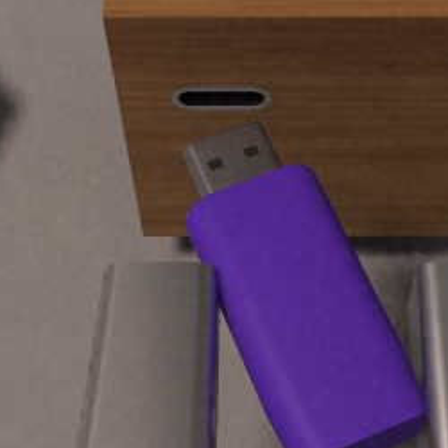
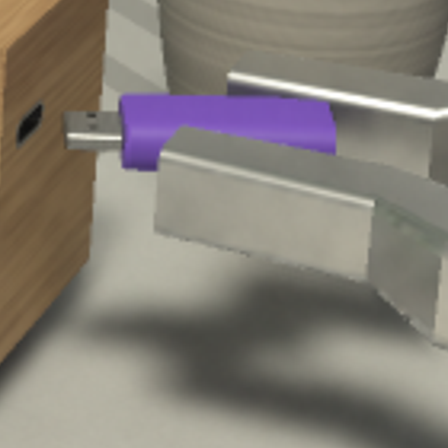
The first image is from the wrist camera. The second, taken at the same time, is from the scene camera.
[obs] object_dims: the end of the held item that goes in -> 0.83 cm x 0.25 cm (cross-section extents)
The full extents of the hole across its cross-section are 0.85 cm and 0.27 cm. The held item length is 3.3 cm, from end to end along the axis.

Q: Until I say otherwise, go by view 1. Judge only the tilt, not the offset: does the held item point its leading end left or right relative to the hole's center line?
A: Left

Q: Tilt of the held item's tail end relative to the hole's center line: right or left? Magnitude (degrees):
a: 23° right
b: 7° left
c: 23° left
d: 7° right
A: a

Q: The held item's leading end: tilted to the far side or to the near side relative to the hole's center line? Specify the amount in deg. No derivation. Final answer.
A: 1° to the far side

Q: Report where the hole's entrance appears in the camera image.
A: (221, 98)

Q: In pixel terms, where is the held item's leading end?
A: (220, 136)

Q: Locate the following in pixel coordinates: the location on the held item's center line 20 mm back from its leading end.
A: (304, 315)

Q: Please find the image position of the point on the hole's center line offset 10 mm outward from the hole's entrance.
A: (219, 187)

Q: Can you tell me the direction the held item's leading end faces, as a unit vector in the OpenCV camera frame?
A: [-0.39, -0.75, 0.53]

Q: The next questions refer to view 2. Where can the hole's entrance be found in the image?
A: (29, 123)

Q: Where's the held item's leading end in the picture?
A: (64, 129)

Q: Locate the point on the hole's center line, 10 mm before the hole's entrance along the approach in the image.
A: (106, 138)

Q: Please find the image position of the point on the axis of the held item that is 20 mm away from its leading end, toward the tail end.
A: (226, 134)

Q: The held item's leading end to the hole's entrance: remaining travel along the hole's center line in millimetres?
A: 4.5 mm

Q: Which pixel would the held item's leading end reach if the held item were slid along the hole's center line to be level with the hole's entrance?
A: (29, 123)

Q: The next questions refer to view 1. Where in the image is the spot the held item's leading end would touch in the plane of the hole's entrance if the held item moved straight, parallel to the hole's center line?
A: (221, 97)

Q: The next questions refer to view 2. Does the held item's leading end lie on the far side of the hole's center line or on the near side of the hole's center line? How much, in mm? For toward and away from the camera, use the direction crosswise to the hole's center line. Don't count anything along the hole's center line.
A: 0.0 mm

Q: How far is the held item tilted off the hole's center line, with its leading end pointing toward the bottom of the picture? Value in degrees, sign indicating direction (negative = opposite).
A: 9

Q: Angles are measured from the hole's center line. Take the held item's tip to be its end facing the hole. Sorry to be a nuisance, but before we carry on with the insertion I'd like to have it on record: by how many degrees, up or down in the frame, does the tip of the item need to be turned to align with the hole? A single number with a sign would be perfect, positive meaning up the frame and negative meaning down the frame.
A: +9°
